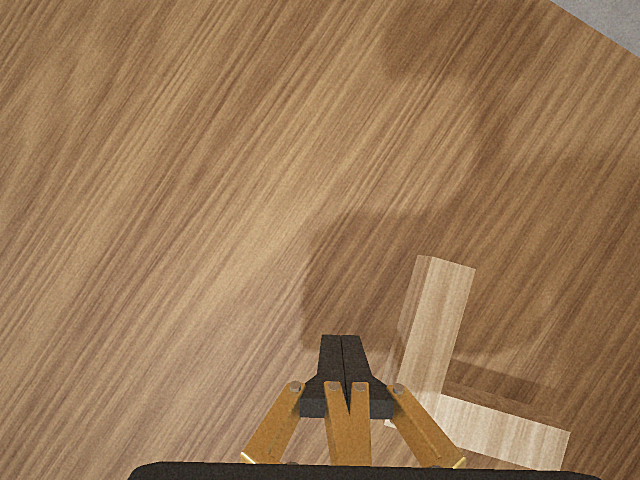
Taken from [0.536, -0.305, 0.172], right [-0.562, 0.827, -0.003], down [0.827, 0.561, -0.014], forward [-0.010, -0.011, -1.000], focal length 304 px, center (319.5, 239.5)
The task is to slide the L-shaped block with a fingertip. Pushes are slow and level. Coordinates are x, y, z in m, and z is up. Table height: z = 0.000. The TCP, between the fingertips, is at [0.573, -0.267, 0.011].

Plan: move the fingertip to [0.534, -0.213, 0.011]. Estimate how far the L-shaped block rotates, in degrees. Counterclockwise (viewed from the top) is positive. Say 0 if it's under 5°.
-27

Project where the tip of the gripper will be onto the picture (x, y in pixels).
[467, 339]

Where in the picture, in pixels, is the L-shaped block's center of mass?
[450, 375]

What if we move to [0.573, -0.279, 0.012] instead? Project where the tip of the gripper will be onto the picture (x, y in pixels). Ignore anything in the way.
[322, 330]

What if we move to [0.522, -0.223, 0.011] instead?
[465, 309]
